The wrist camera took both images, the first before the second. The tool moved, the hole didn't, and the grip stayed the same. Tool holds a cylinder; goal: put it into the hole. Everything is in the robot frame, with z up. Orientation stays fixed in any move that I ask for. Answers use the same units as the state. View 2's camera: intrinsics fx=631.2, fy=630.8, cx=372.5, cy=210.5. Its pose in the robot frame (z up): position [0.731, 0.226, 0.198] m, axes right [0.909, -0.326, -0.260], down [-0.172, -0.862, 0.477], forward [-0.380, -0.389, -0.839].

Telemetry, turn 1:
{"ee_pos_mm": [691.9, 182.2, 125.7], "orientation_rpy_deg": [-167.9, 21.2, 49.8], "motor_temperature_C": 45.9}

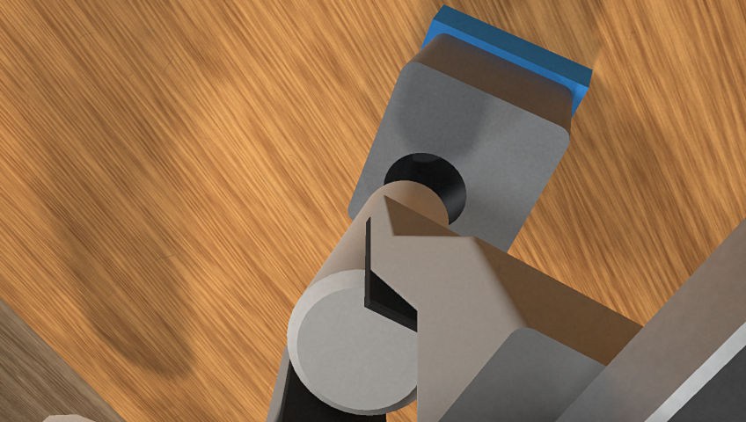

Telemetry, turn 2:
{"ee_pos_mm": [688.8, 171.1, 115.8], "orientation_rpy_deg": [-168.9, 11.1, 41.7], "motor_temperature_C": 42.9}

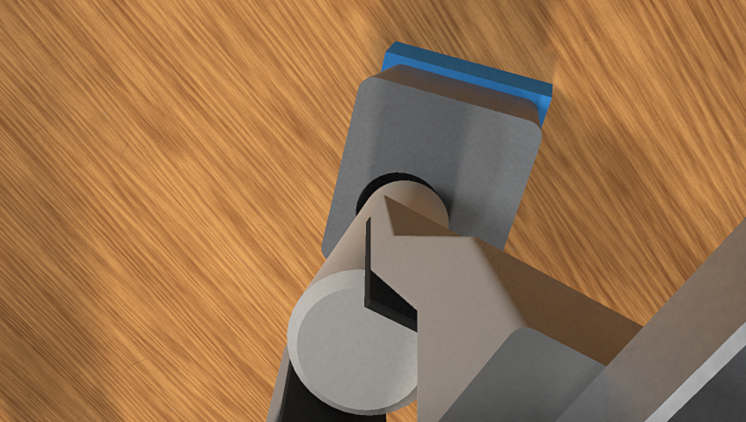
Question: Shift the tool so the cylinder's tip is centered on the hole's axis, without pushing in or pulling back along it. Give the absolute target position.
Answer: [687.4, 172.6, 115.7]
